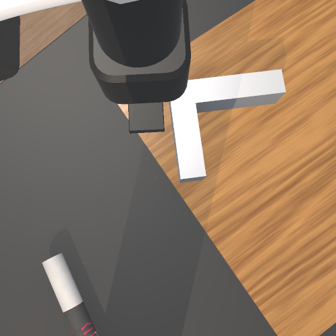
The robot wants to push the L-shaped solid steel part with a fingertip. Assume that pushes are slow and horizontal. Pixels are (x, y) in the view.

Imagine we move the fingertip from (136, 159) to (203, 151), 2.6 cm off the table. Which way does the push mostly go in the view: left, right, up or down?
right

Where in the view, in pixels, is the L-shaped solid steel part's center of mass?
(210, 112)

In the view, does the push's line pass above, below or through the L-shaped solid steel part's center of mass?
Below it

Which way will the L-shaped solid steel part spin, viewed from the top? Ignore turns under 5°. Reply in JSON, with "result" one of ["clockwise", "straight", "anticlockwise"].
{"result": "anticlockwise"}
